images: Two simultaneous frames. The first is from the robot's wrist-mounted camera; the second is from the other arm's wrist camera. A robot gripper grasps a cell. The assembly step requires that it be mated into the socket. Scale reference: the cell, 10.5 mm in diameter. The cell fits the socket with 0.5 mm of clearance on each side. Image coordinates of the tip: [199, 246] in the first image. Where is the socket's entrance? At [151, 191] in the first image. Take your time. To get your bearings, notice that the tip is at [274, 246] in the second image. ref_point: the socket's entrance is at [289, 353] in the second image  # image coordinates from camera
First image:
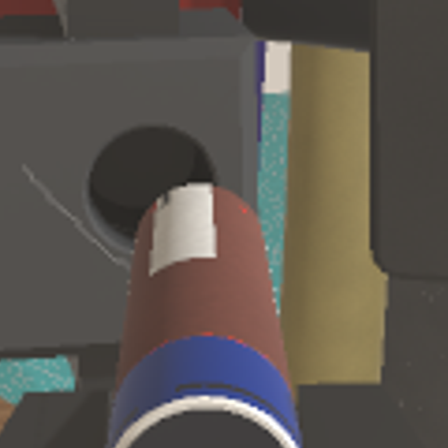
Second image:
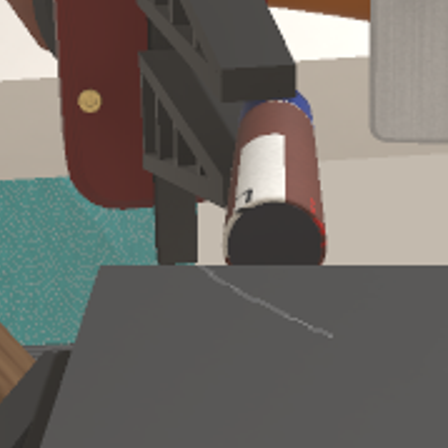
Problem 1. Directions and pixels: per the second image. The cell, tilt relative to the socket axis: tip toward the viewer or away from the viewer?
Toward

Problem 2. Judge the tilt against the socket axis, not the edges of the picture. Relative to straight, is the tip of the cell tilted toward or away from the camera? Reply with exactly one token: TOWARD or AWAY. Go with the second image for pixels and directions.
TOWARD

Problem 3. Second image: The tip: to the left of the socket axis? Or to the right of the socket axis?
Left

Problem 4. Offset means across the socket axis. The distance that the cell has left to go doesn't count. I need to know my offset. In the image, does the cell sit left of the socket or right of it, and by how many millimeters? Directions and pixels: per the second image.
Left of it, 1.4 mm

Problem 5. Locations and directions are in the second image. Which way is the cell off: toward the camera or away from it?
Toward the camera, 2.8 mm.

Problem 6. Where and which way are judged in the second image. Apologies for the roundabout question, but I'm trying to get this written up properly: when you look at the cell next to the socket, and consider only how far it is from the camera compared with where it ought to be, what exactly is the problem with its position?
It's too close to the camera

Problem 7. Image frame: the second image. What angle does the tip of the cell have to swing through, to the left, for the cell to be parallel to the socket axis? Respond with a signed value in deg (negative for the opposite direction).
0

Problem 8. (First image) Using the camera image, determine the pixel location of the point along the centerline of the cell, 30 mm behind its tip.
[203, 390]

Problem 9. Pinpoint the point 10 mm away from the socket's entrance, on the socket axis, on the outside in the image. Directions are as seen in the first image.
[161, 220]

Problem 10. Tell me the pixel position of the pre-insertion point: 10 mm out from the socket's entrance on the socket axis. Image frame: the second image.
[288, 289]

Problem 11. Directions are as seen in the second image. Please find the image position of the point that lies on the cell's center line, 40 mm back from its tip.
[275, 126]

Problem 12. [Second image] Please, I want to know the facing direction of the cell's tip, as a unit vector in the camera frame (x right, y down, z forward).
[0.00, 0.27, -0.96]

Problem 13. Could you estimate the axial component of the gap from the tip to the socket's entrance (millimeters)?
13.2 mm

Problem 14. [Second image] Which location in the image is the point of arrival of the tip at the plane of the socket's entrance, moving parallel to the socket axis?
[274, 326]

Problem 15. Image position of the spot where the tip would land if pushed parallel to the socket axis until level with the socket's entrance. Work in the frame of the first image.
[183, 204]

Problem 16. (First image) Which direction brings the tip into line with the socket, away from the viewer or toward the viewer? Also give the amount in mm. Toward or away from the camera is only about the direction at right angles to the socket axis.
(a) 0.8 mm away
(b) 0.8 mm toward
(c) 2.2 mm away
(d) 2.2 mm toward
d
